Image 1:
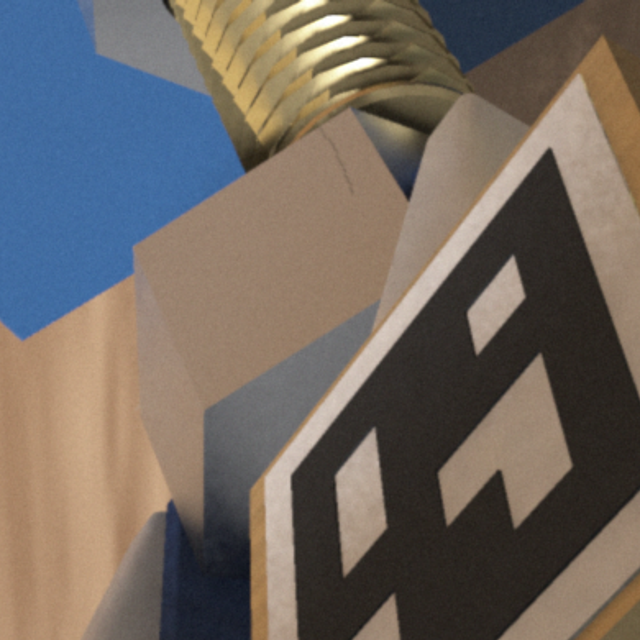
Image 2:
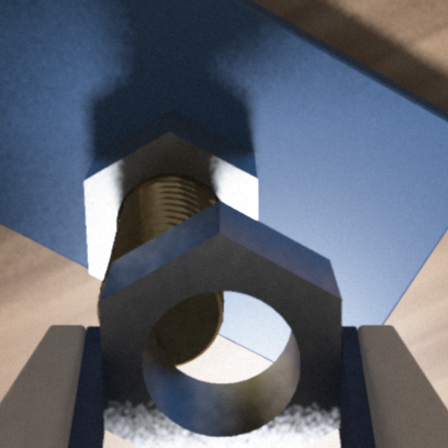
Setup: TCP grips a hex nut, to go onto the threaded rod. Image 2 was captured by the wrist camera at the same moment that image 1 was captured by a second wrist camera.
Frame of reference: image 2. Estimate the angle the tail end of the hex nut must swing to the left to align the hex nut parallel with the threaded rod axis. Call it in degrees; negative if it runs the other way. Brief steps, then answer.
Leading end at (222, 318)
10 mm back along its center line: (221, 352)
If it were straight, that would be at (221, 357)
The difference has a component of 0.9 px to the left
At about 9.03 px/mm, that's 0.9 / 9.03 = 0.1 mm
Its tail end leans asin(0.1 / 10) = 1° that way, so its leading end points to the right
So: -1

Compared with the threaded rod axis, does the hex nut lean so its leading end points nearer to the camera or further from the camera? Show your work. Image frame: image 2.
Leading end at (222, 318)
10 mm back along its center line: (221, 352)
If it were straight, that would be at (221, 357)
The difference has a component of 5.7 px nearer to the camera
At about 8.12 px/mm, that's 5.7 / 8.12 = 0.7 mm
Its tail end leans asin(0.7 / 10) = 4° that way, so its leading end points further from the camera
So: further

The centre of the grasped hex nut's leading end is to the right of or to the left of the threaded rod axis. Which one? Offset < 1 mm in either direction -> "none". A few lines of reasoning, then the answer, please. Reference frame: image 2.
Leading end at (222, 318), threaded rod at (159, 313)
Gap along the axis ≈ 1.2 mm
Pushed straight on, it lands at (222, 314)
Its miss has a component of 62.1 px to the right
Scale that way ≈ 8.24 px/mm
Offset = 62.1 / 8.24 = 7.5 mm
So: right
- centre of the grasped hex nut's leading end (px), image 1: (331, 292)
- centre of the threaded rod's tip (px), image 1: (391, 193)
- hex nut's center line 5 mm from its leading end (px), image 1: (359, 345)
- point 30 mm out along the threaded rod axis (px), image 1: (586, 559)
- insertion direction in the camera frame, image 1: [-0.34, -0.69, 0.63]
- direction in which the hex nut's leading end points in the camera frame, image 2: [0.01, -0.24, 0.97]
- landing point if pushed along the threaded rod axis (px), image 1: (325, 280)
